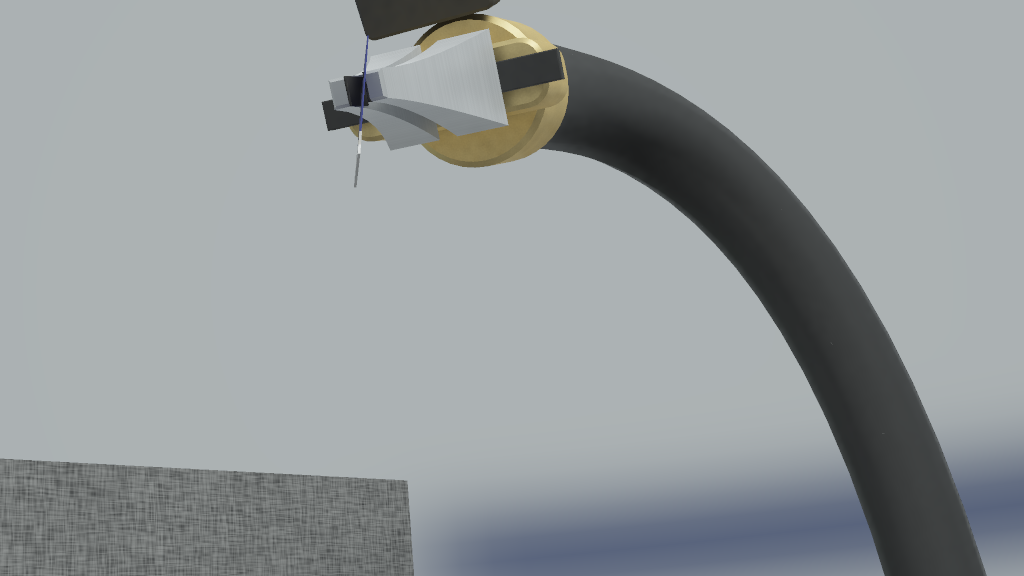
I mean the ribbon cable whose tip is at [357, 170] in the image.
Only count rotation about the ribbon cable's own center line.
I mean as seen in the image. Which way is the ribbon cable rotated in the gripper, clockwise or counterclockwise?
clockwise

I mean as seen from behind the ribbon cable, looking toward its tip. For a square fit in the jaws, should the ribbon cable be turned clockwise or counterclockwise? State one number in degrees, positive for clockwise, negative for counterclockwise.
27.5
